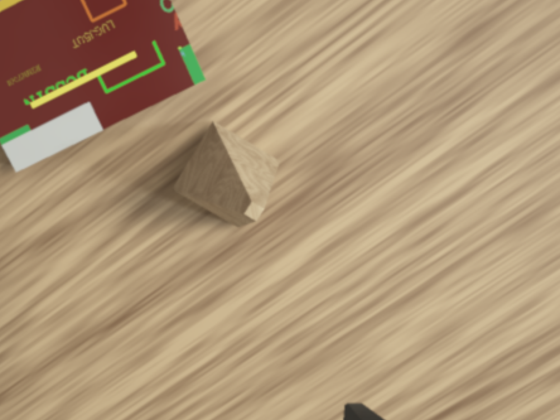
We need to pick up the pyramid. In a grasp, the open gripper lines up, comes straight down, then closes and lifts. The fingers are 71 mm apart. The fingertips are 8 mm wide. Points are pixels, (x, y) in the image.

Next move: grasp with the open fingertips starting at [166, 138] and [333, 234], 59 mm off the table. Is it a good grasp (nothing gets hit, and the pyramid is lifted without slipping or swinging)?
Yes
